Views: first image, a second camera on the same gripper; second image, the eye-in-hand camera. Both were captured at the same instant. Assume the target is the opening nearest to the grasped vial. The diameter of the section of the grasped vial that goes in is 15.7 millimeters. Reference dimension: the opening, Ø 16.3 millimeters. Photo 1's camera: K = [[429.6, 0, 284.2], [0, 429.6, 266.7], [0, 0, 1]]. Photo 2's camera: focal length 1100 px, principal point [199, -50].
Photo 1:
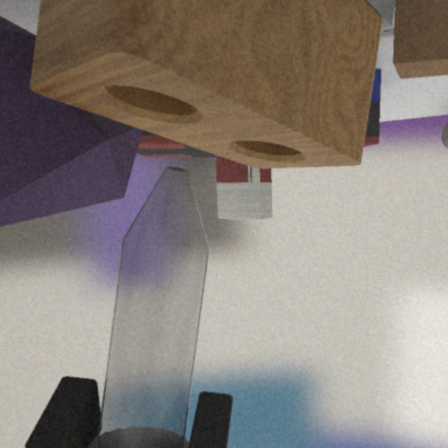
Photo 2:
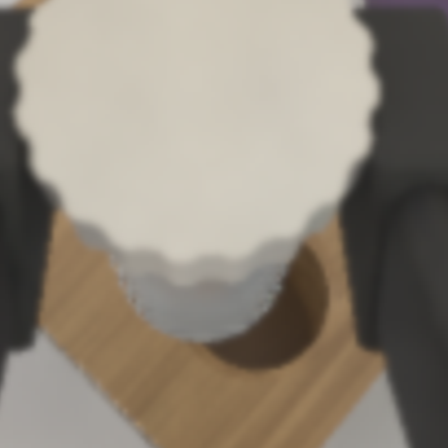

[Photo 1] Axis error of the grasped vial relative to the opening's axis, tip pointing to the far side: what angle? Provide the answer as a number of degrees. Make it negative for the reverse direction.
0
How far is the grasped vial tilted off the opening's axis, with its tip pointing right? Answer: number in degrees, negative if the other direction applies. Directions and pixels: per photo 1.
0
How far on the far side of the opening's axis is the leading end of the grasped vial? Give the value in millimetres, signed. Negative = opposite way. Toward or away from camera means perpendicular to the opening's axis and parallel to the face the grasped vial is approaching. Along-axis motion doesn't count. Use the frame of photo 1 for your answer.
-2
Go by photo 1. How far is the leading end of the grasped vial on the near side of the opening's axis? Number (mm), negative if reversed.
2
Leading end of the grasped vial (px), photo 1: [177, 169]
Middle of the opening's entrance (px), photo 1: [151, 106]
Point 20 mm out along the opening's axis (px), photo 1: [137, 214]
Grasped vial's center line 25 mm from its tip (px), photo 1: [159, 302]
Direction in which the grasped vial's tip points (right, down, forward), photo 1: [0.14, -0.99, -0.03]
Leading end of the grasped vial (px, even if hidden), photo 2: [201, 279]
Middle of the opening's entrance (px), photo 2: [257, 292]
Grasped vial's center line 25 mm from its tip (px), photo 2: [200, 224]
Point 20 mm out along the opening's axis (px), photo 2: [267, 255]
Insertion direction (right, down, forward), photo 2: [0.00, 0.45, 0.89]
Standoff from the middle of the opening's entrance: 11 mm
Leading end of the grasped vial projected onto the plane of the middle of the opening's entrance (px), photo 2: [201, 297]
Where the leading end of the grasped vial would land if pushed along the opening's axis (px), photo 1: [184, 111]
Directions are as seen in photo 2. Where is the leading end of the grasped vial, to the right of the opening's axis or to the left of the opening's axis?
Left
